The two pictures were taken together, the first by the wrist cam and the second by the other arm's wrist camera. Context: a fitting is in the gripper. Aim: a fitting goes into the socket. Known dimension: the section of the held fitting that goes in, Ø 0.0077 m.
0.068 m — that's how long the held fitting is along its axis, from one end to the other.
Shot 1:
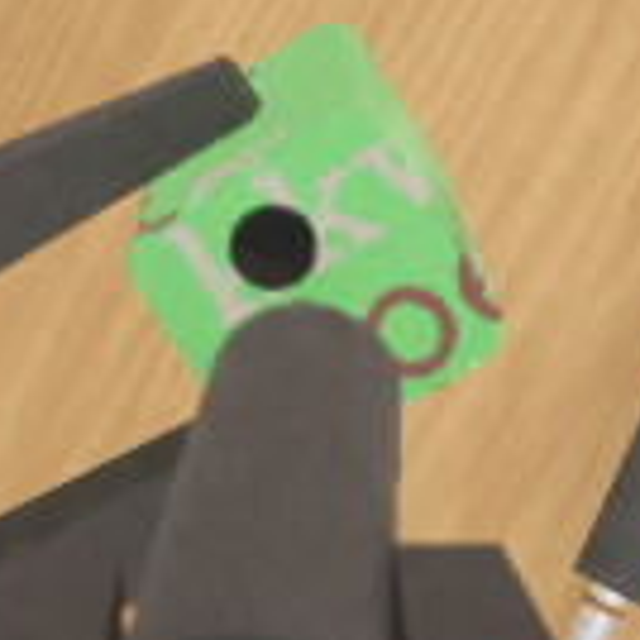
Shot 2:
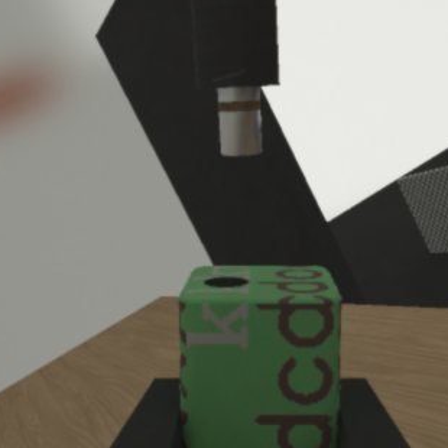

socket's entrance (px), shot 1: (273, 247)
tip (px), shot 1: (313, 345)
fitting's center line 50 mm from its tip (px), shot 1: (266, 612)
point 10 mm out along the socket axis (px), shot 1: (274, 278)
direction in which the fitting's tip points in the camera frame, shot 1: [0.09, -0.19, 0.98]
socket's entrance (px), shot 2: (226, 282)
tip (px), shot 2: (241, 153)
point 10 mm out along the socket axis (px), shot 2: (226, 230)
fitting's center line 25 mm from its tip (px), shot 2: (234, 16)
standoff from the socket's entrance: 25 mm
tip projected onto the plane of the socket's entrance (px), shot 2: (242, 279)
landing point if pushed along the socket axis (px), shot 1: (306, 262)
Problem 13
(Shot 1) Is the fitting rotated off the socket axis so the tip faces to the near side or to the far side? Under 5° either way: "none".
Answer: none
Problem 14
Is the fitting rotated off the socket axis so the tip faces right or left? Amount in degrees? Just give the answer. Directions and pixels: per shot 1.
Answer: right, 5°
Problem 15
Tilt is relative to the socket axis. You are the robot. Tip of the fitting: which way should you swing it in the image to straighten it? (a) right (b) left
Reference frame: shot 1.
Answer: b
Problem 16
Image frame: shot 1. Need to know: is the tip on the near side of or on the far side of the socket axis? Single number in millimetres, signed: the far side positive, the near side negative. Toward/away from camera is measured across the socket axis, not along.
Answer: 2
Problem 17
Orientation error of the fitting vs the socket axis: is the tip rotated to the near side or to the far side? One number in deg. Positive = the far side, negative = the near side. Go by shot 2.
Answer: 4
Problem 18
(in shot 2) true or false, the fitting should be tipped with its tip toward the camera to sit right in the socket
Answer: true
